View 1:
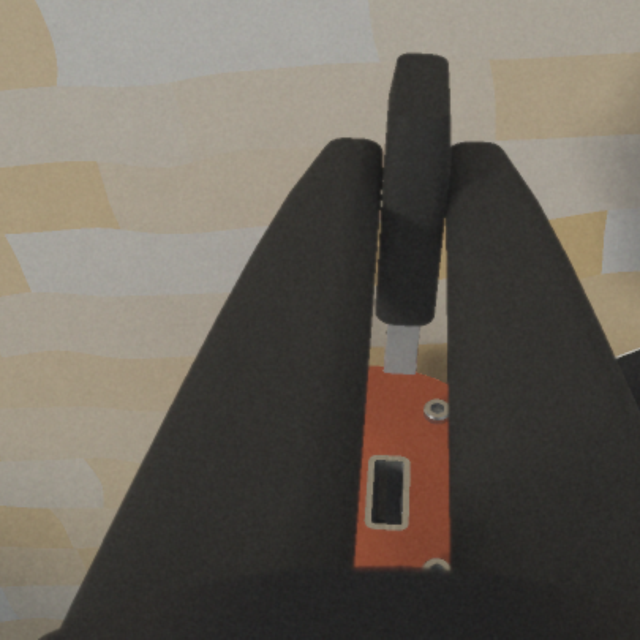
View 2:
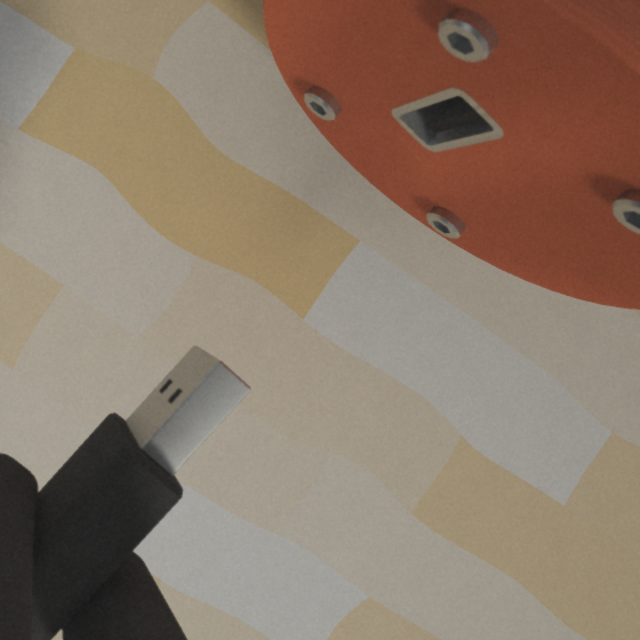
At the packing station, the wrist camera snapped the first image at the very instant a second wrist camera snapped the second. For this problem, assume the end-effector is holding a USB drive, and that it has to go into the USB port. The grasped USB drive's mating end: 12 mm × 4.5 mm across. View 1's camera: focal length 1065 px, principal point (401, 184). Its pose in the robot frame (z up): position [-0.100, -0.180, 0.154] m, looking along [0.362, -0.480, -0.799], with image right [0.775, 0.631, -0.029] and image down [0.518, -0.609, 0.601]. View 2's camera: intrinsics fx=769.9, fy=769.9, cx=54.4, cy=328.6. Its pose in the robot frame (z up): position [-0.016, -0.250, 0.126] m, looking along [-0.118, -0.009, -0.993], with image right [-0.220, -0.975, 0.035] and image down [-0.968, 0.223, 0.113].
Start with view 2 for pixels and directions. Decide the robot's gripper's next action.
It's lined up and straight, so slide it straight in.
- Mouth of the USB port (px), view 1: (388, 491)
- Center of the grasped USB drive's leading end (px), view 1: (400, 343)
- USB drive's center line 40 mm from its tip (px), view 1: (420, 109)
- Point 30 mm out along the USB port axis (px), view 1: (398, 363)
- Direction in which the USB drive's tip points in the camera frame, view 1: [-0.06, 0.80, 0.60]
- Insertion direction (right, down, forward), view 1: [-0.06, 0.80, 0.60]
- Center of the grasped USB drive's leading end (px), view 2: (221, 364)
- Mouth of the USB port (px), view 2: (443, 122)
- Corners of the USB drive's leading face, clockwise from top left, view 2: (194, 343), (220, 359), (253, 389), (222, 369)
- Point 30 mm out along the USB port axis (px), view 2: (246, 337)
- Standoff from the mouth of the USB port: 33.9 mm
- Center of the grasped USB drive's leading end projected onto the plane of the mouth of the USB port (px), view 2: (443, 122)
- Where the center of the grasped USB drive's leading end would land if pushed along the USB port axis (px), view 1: (388, 491)
